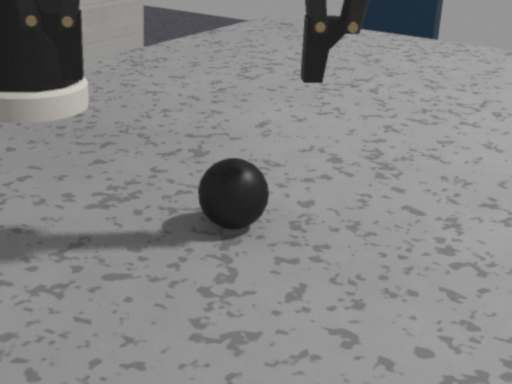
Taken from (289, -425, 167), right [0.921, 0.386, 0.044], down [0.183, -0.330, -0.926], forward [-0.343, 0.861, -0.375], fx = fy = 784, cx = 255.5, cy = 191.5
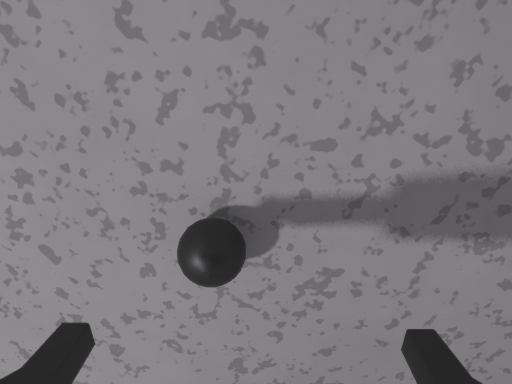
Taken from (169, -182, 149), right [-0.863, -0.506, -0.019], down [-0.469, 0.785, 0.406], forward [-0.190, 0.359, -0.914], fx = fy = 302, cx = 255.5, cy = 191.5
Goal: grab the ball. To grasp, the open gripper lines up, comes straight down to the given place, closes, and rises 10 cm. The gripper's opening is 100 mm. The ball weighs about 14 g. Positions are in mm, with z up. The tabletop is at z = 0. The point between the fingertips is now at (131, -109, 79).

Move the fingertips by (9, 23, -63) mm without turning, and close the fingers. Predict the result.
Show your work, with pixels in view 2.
Open fingertips: (123, 256) and (310, 258)
Their height above the table: 16 mm
Way in: clear.
The fingers overlap it by 19 mm from their tips.
Width at the pads: 34 mm
Once gripped, the pads press on it head-on.
Weight: about 14 g
Center of mass: (212, 251), 5 mm horizontally from the middle of where it's gripped
The pads can hold that.
Answer: It's held firmly, and lifts cleanly.

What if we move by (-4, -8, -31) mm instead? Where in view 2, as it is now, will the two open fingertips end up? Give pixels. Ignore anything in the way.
(147, 262) and (392, 266)

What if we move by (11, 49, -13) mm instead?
(46, 371) and (287, 376)

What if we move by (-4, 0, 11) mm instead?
(84, 370) and (429, 378)
